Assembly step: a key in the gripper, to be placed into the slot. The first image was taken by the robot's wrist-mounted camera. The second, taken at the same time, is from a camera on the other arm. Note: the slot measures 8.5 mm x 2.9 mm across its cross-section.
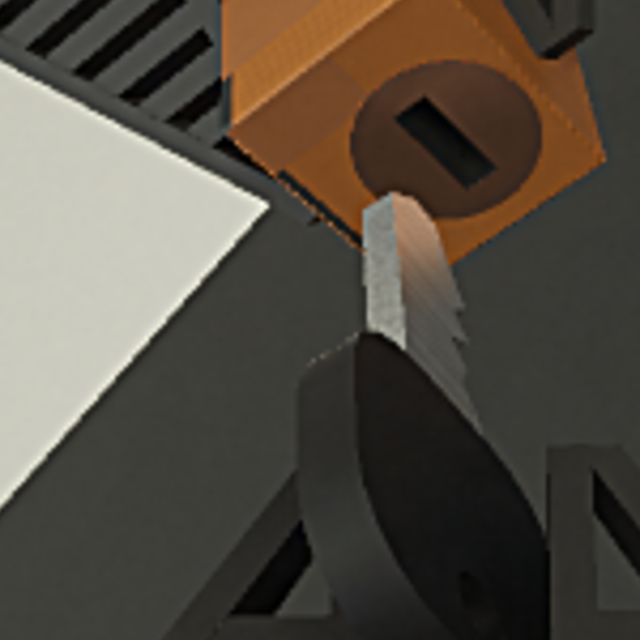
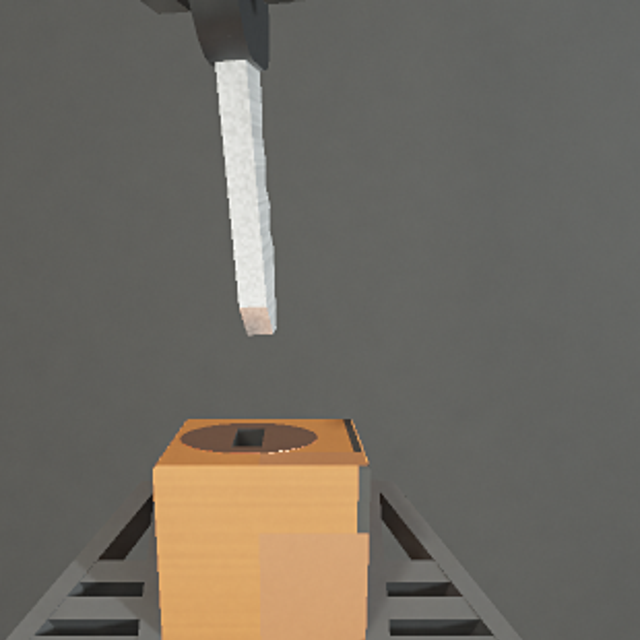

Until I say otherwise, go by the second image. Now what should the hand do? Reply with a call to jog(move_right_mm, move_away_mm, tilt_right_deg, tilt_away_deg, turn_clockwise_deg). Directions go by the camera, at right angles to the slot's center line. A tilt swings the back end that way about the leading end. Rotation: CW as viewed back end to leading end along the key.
jog(-1.4, 3.6, 4, 7, -6)

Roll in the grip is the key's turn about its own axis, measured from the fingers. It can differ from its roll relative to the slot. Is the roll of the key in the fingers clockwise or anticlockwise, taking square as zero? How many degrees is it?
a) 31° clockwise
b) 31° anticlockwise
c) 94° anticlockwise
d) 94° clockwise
b
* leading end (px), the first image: (410, 221)
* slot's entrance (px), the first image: (446, 143)
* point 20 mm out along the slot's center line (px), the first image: (476, 332)
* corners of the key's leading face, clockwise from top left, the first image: (385, 218), (414, 199), (435, 225), (405, 243)
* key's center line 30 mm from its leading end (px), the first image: (441, 524)
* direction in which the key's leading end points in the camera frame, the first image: [-0.11, -0.64, 0.76]
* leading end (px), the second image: (262, 331)
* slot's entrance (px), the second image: (249, 437)
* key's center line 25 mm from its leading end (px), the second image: (234, 15)
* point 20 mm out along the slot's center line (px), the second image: (245, 228)
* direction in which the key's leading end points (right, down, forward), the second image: [0.07, 0.91, 0.40]
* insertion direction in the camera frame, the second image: [0.00, 0.96, 0.29]
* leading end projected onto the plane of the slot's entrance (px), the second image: (263, 445)
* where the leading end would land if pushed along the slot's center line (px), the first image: (398, 125)

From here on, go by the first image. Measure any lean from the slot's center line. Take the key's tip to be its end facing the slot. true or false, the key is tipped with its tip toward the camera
false
